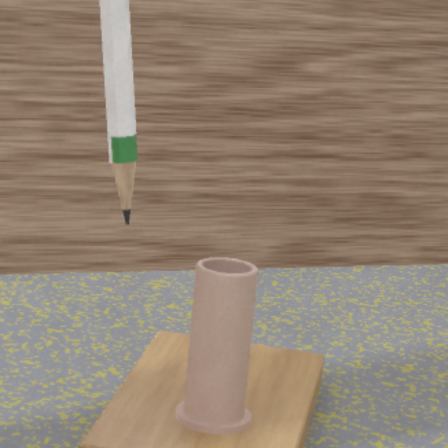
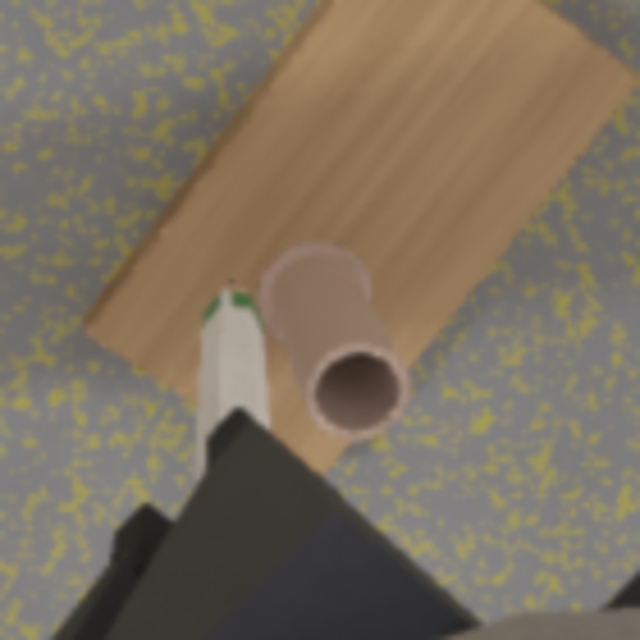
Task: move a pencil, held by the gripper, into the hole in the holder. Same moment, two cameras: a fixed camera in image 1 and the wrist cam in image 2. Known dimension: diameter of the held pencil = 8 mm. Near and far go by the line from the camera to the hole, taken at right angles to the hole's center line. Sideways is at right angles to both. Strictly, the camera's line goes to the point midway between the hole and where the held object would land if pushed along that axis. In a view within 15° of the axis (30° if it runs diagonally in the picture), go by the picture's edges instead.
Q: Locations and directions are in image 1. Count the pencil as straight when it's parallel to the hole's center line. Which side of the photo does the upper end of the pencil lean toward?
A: The left.

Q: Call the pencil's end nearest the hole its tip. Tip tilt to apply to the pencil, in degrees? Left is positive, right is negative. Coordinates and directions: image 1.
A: +8°

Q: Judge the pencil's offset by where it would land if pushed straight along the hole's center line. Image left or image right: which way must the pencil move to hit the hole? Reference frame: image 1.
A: Image right

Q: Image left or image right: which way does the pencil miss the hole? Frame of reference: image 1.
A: Image left

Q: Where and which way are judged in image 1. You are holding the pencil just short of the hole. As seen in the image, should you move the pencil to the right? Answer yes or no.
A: Yes

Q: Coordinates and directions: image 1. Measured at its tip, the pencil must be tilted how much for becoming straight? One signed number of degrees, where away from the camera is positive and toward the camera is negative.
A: +2°

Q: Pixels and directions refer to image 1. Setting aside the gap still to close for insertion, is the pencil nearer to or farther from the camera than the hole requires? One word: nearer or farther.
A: farther

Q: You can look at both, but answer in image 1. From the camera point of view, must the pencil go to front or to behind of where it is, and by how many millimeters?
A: To front, 10.1 mm

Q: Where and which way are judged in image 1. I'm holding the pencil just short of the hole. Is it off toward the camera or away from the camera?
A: It's off away from the camera.
